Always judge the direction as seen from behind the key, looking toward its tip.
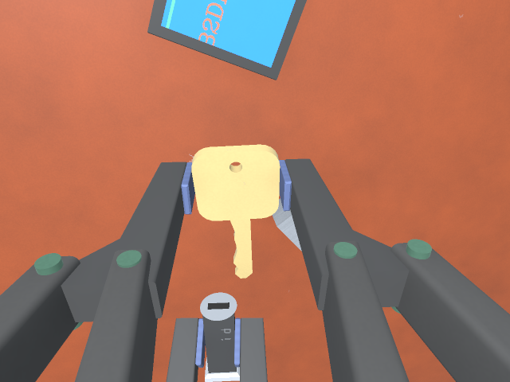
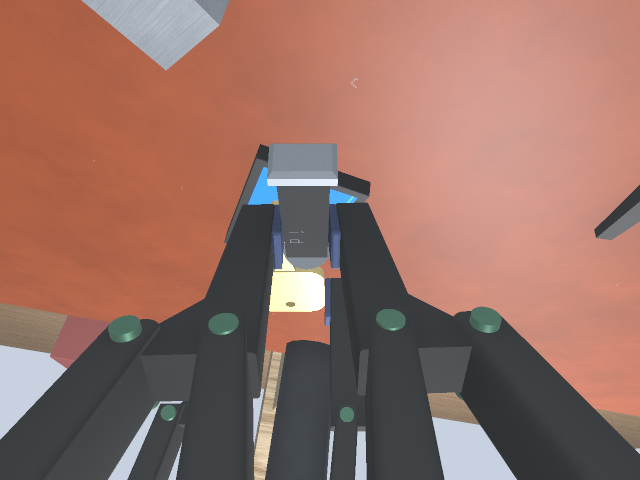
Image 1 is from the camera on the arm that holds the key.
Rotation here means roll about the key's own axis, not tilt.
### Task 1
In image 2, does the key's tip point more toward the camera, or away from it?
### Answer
Toward
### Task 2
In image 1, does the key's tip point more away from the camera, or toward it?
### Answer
Away
